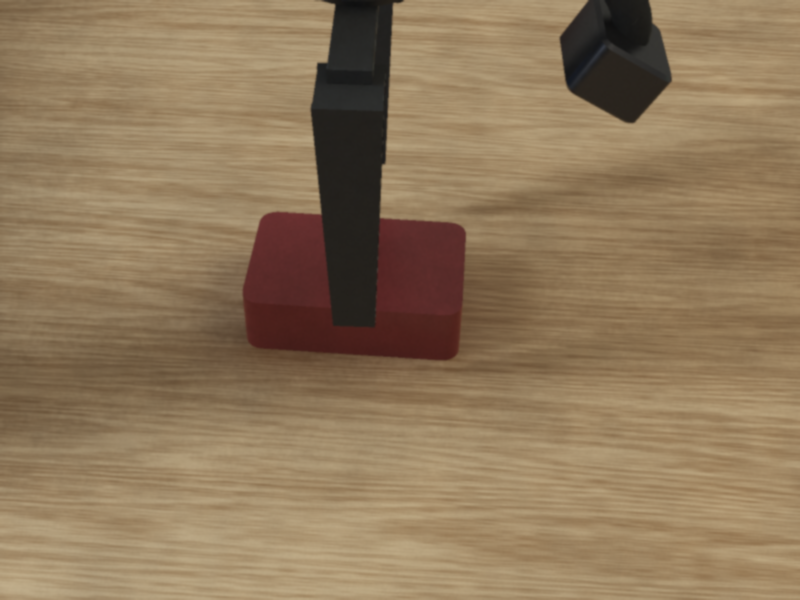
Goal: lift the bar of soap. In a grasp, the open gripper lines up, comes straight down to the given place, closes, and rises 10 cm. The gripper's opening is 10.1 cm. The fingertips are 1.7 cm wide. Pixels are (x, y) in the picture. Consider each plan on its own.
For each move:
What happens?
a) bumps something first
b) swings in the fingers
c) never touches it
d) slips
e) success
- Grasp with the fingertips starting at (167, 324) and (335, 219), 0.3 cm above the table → d
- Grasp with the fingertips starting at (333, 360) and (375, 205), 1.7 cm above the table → e
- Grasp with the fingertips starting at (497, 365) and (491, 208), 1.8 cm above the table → c
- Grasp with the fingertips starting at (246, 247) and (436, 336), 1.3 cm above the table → a
